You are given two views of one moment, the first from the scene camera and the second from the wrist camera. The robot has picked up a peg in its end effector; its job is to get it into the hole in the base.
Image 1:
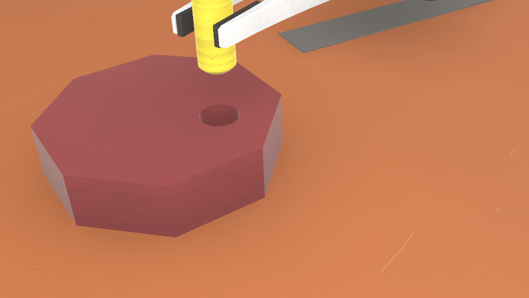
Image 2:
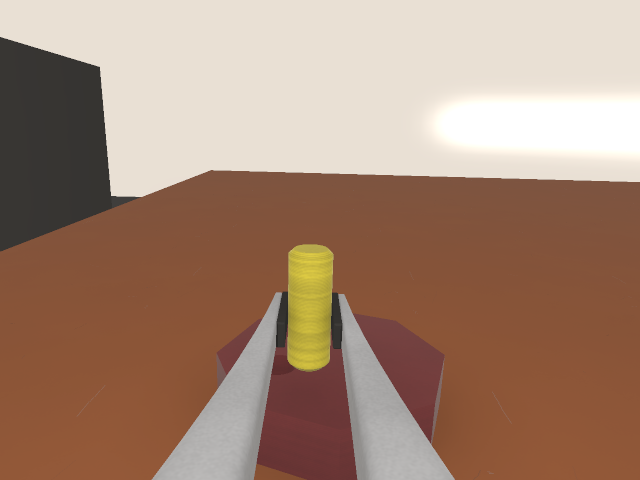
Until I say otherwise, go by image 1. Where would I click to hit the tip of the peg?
(217, 67)
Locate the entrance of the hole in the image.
(219, 115)
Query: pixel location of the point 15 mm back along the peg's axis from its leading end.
(214, 29)
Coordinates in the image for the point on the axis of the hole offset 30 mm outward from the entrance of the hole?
(212, 36)
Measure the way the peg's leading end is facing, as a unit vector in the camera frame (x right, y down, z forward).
[0.03, 0.81, 0.58]
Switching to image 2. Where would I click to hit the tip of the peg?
(308, 362)
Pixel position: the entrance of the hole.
(277, 364)
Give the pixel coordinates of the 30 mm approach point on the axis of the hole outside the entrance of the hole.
(278, 287)
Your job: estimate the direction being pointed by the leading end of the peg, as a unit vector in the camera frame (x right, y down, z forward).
[-0.03, 0.97, 0.24]
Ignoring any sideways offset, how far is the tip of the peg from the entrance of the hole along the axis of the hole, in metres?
0.0091 m
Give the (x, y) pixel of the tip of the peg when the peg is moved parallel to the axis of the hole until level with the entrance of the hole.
(307, 387)
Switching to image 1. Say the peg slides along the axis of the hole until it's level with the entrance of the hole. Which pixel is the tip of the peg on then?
(219, 89)
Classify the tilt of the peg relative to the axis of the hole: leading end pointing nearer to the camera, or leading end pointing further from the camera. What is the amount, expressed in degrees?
0°
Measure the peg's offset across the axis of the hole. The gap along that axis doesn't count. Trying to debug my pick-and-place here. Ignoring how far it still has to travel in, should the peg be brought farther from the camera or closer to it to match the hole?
Closer
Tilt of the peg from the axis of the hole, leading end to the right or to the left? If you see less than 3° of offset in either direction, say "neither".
neither
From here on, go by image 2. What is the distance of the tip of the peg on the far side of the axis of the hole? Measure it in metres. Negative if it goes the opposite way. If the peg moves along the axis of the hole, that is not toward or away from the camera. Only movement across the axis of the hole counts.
-0.0148
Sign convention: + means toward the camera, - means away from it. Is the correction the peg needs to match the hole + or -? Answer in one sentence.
The correction is -.
